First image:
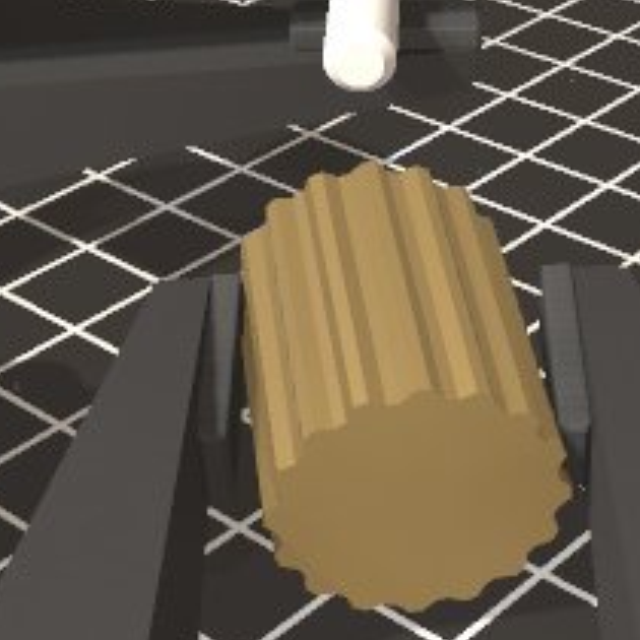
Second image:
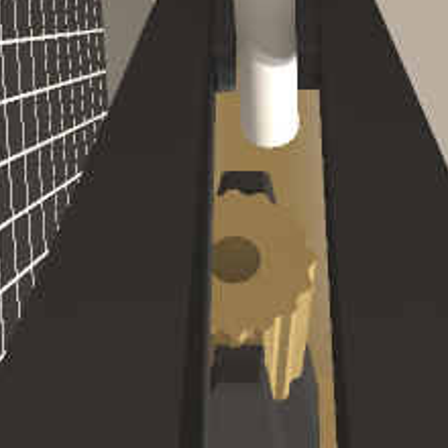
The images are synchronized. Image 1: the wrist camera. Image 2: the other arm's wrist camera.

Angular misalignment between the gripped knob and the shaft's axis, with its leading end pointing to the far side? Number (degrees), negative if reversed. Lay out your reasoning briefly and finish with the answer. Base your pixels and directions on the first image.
If it were straight, the gripped knob would be seen about 35° from end-on
It's seen about 38° from end-on
Its rear end leans 38 - 35 = 3° to the far side, so its leading end points to the near side
Final answer: -3
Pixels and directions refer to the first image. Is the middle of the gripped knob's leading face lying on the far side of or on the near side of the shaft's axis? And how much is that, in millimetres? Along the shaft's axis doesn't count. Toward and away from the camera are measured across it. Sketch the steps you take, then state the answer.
The first image: leading end at (367, 273), shaft at (359, 64)
The second image: leading end at (234, 259), shaft at (270, 133)
Let g be the gap along the axis, d the offset away from the first image's camera, and s the offset to the right in the first image
s ≈ 1.9 mm
In the first image it looks 14.6 mm out along the axis: 0.47 g + 0.88 d - 0.01 s = 14.6
In the second image it looks 14.5 mm out along the axis: 0.7 g + 0.05 d - 0.71 s = 14.5
Solving: g = 22.3 mm, d = 4.7 mm
Final answer: 4.7 mm to the far side
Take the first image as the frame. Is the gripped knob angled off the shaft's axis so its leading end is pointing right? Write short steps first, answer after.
Leading end at (367, 273)
20 mm back along its center line: (410, 466)
If it were straight, that would be at (355, 454)
The difference has a component of 56.1 px right
At about 15.92 px/mm, that's 56.1 / 15.92 = 3.5 mm
Its rear end leans asin(3.5 / 20) = 10° that way, so its leading end points left
Final answer: no
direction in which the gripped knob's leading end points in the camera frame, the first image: [-0.15, -0.64, 0.76]
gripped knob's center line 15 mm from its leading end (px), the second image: (233, 318)
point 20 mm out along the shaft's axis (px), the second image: (275, 255)
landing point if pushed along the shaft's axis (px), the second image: (224, 124)
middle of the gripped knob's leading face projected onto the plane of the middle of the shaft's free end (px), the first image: (378, 118)
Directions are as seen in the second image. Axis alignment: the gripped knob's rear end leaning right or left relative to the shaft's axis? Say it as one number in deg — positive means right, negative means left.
-3
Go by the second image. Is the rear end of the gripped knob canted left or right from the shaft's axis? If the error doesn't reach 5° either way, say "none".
none
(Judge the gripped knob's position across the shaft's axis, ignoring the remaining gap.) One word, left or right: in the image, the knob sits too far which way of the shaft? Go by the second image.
left
